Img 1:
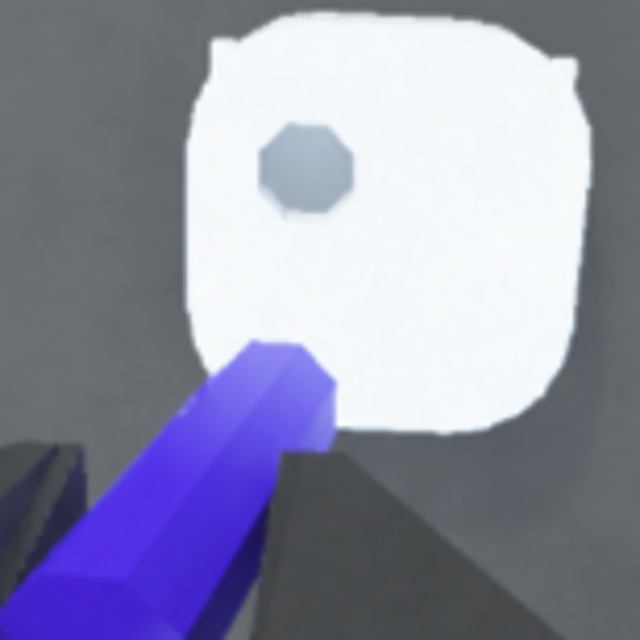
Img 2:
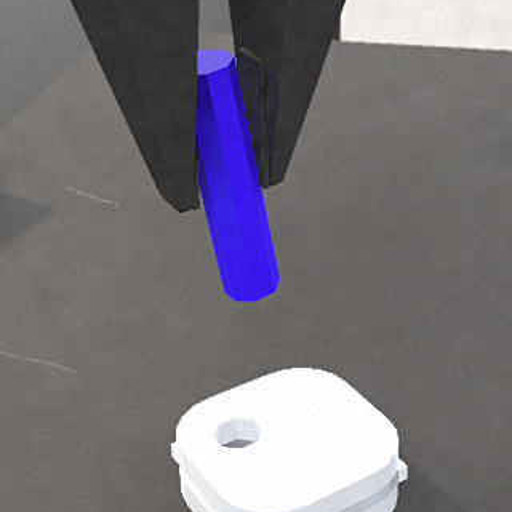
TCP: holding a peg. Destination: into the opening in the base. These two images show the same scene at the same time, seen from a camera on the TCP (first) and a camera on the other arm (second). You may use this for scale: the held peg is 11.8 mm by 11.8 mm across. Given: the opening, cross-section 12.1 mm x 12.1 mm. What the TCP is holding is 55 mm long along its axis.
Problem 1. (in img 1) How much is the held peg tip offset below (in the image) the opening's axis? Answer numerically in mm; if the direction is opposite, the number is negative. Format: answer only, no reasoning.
13.2
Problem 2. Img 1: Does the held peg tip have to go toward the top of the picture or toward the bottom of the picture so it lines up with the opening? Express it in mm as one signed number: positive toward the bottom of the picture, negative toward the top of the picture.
-13.2
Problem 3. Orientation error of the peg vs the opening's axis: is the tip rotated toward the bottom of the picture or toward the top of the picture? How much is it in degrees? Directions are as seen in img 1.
down, 1.1°
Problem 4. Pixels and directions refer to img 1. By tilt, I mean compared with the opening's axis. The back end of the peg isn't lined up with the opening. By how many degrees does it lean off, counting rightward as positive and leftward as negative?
-8.1°
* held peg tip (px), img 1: (275, 402)
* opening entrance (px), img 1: (306, 173)
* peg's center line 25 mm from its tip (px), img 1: (211, 492)
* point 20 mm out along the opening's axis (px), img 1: (298, 202)
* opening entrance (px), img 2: (237, 432)
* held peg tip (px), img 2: (252, 285)
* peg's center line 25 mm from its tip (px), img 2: (231, 192)
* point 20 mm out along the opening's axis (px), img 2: (233, 369)
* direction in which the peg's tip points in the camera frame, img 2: [0.09, 0.83, 0.54]
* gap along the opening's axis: 51.4 mm
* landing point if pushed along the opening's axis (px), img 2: (262, 461)
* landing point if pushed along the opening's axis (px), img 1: (300, 279)
